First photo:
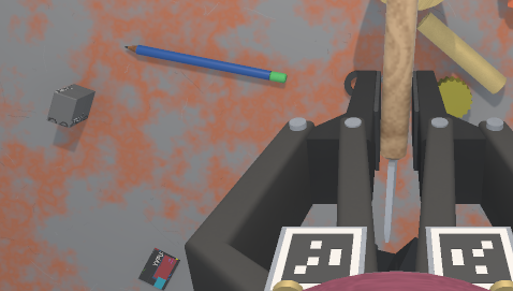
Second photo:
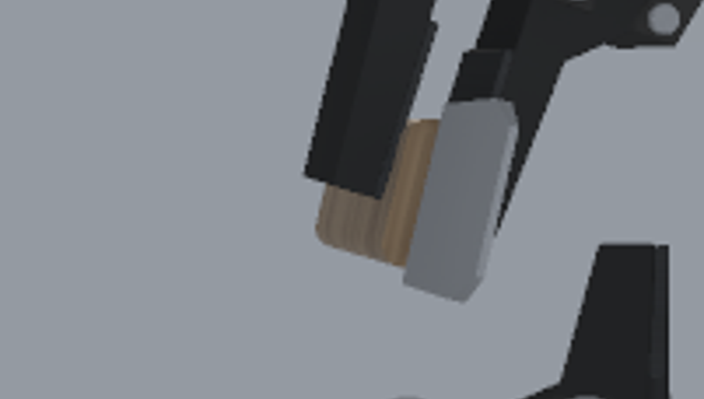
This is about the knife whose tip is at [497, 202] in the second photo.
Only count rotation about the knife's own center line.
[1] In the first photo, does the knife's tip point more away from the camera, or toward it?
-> away

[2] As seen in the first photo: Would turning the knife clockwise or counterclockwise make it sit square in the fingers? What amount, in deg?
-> counterclockwise, 4°

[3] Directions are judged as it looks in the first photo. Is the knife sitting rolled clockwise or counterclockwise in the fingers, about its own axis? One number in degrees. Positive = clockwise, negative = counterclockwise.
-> 4
